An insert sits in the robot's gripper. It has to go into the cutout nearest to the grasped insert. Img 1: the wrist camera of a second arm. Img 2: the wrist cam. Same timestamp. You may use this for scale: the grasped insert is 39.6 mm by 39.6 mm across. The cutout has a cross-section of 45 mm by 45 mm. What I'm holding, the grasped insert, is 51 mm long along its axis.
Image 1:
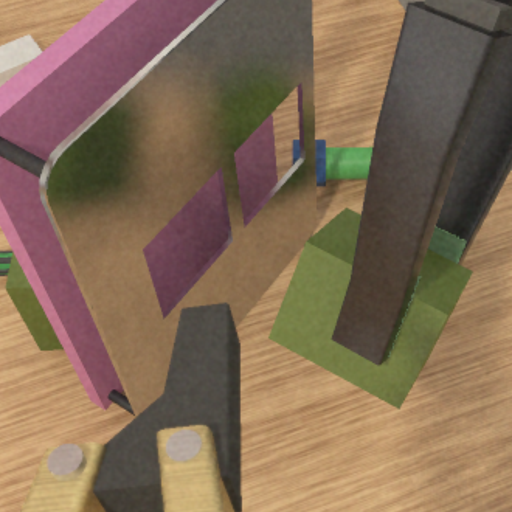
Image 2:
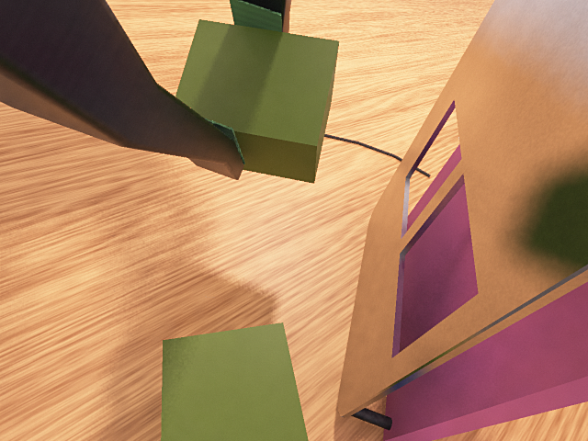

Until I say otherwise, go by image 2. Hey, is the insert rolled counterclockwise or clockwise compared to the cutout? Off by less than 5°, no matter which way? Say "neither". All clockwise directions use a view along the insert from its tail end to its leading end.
clockwise
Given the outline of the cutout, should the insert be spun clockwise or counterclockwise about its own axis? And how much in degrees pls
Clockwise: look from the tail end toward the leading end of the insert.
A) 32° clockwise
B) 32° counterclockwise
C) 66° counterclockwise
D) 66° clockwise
B
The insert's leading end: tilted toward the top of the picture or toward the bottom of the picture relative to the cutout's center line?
up
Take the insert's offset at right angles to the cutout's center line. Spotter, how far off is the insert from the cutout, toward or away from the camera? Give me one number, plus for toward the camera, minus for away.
+11.9 mm
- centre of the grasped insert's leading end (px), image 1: (308, 271)
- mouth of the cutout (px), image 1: (191, 245)
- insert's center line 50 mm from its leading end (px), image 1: (434, 337)
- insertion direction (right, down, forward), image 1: [-0.84, -0.45, 0.31]
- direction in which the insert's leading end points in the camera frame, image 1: [-0.87, -0.46, 0.16]
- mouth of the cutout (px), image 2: (427, 170)
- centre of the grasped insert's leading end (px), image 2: (325, 121)
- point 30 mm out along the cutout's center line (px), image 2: (361, 147)
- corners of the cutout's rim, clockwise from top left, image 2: (454, 99), (461, 158), (400, 239), (405, 177)
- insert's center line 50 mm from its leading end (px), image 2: (204, 99)
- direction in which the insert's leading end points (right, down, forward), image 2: [0.98, 0.20, -0.08]
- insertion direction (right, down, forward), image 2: [0.94, 0.34, -0.04]
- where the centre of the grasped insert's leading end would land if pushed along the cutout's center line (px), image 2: (440, 161)
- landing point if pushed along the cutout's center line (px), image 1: (200, 214)
